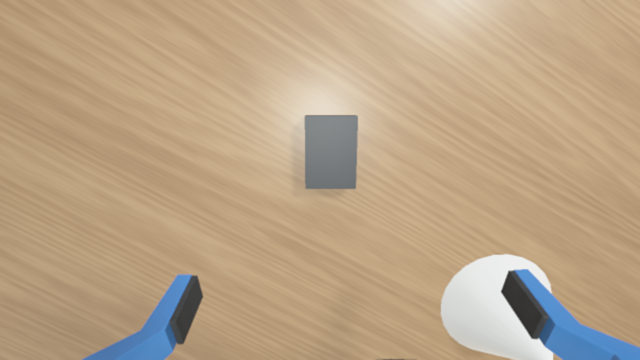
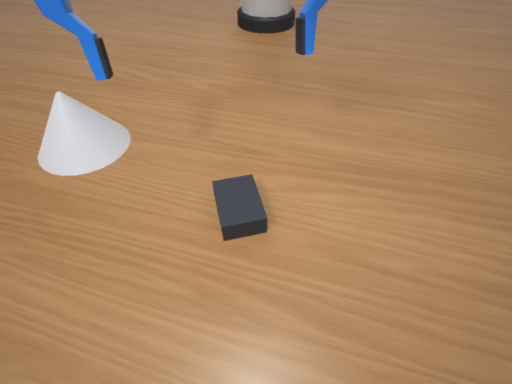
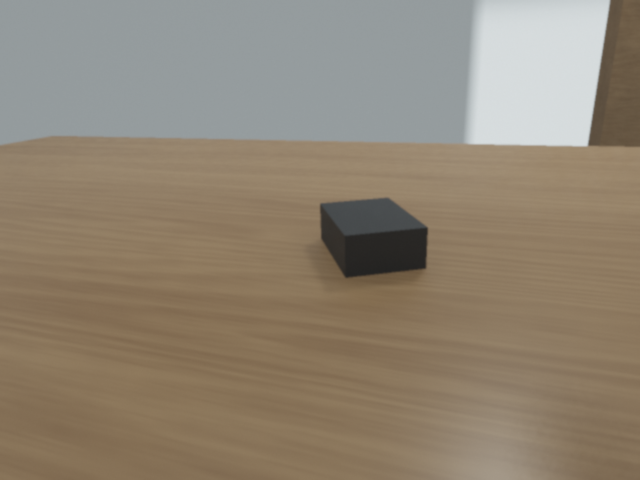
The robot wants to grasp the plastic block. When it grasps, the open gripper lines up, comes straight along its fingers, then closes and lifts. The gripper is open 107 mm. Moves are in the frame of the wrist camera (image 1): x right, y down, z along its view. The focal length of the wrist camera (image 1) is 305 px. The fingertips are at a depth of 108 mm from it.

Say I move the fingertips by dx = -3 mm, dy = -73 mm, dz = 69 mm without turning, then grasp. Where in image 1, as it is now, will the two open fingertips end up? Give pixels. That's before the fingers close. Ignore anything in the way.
[241, 118] and [426, 114]

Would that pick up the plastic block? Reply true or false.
true

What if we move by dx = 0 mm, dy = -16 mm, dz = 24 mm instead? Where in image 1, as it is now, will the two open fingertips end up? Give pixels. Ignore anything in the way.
[222, 229] and [470, 225]

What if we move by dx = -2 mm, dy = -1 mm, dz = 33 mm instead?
[223, 259] and [456, 255]

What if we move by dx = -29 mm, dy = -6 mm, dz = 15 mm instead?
[142, 257] and [408, 252]

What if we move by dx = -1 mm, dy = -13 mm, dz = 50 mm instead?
[236, 226] and [442, 222]

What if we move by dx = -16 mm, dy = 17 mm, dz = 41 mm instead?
[200, 290] and [419, 287]

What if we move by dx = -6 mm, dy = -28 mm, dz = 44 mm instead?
[222, 198] and [438, 194]
